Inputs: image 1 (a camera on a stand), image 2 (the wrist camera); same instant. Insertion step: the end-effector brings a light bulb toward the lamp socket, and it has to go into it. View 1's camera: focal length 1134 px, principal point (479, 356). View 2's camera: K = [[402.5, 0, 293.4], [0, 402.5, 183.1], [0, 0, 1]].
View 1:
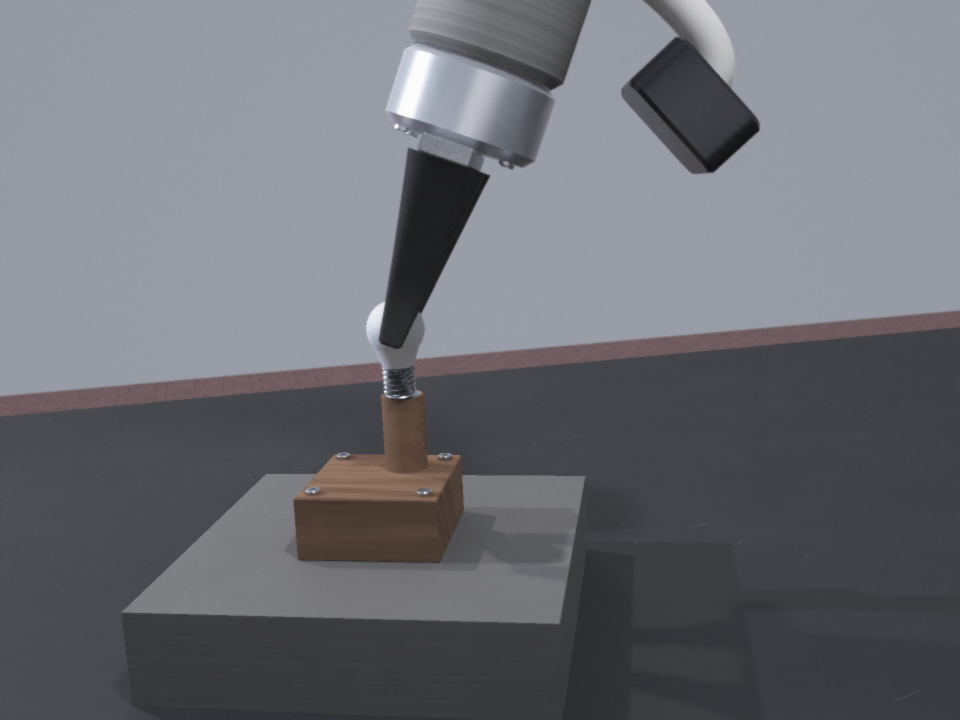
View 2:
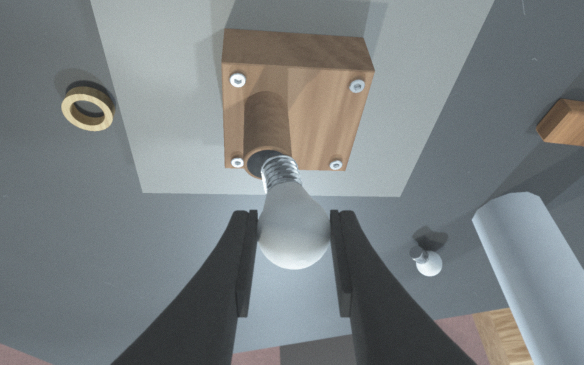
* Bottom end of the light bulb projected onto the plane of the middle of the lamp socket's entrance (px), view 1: (400, 396)
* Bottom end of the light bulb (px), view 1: (400, 394)
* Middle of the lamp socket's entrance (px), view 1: (402, 393)
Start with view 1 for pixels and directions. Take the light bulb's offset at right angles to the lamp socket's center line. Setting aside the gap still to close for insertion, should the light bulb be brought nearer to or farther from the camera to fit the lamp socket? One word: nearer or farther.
farther
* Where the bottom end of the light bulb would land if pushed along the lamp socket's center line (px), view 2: (278, 165)
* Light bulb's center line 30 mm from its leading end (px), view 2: (297, 245)
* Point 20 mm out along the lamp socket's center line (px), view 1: (399, 341)
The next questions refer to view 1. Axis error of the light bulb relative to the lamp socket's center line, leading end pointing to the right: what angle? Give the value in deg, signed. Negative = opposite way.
0.7
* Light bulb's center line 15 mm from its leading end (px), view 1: (397, 355)
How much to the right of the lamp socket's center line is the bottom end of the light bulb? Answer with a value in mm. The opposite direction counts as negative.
-0.9
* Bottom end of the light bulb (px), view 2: (279, 167)
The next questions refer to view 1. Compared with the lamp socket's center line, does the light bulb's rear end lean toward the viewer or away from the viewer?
Toward
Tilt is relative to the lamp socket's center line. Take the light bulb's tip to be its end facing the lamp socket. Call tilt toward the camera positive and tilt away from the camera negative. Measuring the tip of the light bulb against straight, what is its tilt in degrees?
-7.0°
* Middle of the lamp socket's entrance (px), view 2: (267, 164)
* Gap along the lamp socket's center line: 0.8 mm
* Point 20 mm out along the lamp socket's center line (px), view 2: (269, 214)
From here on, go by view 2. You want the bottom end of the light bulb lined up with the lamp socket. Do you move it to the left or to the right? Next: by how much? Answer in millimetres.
Left, 3.5 mm
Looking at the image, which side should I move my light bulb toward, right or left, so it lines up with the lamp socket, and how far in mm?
Left, 3.5 mm
